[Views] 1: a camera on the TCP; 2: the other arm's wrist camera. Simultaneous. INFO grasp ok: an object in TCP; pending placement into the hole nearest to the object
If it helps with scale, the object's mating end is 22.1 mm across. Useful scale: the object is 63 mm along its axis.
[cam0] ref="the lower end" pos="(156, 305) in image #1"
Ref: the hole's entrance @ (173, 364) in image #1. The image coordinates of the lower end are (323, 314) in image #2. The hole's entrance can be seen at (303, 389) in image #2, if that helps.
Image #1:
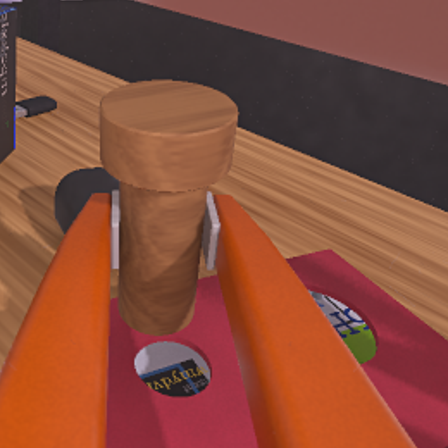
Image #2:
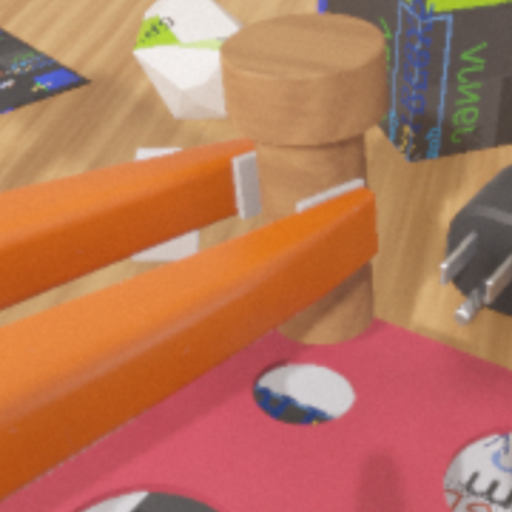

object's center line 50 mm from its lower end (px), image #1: (165, 155)
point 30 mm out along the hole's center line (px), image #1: (189, 281)
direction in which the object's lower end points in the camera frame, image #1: [-0.01, 0.87, 0.50]
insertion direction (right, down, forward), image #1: [-0.10, 0.89, 0.44]
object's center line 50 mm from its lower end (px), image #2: (307, 106)
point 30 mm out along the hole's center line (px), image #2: (306, 278)
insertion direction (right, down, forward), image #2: [-0.04, 0.83, 0.55]
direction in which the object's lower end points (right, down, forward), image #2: [0.06, 0.85, 0.52]
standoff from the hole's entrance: 0.0130 m
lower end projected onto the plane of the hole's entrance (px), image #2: (321, 359)
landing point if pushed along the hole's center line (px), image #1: (150, 339)

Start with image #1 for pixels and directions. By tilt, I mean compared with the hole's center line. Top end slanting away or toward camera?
toward

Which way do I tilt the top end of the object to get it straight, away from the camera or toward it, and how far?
Away from the camera, 4 degrees

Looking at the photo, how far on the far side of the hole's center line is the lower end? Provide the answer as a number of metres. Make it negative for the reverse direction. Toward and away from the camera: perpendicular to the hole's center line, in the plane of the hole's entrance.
0.0077

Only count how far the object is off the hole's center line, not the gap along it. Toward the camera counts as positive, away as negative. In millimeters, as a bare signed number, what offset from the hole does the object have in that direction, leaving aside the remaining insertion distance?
-7.7

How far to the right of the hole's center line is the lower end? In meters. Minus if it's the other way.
-0.0079

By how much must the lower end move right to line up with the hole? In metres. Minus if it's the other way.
0.0079

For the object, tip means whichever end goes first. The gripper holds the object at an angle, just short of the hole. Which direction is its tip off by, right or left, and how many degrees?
Right, 4 degrees

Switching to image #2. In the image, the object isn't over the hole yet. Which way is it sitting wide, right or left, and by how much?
Right, 3.9 mm

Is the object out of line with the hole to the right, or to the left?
right

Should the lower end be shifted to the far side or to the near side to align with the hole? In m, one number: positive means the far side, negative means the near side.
-0.0103

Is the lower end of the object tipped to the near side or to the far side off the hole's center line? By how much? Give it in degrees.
near side, 2°

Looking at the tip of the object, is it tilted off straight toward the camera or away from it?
Toward
